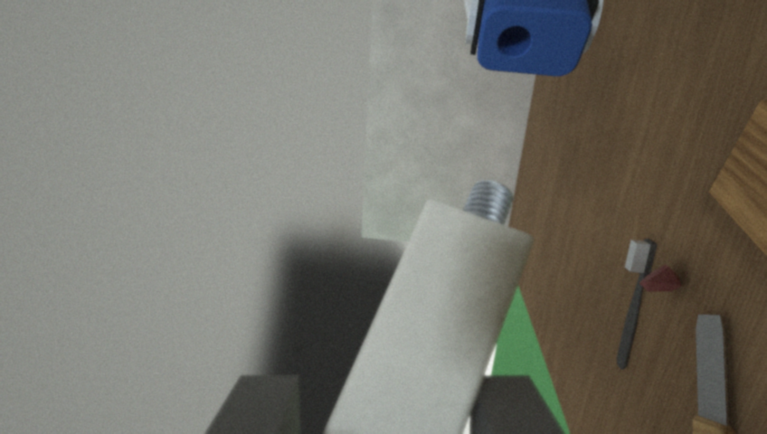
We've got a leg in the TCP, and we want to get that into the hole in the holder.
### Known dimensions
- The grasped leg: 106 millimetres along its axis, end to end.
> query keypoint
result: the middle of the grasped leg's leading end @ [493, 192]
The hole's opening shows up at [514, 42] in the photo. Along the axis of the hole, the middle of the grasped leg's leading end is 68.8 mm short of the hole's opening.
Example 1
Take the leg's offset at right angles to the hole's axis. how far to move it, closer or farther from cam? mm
farther, 1.3 mm
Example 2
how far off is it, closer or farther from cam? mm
closer, 1.3 mm
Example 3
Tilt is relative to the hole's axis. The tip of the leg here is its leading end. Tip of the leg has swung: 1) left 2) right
2
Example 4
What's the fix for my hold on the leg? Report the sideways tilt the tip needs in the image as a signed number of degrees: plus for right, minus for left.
-16.3°
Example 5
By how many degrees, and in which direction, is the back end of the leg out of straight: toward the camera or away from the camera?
5.4°, away from the camera
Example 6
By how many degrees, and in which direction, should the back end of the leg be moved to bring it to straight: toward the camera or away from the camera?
5.4°, toward the camera
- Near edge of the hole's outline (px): [514, 26]
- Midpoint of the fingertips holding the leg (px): [384, 422]
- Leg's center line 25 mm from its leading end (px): [455, 284]
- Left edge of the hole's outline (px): [498, 43]
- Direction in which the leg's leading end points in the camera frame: [0.42, -0.79, 0.44]
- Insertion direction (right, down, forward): [0.18, -0.77, 0.61]
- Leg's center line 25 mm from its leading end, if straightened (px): [490, 285]
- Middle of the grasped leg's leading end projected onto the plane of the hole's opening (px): [498, 40]
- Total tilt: 17.2°
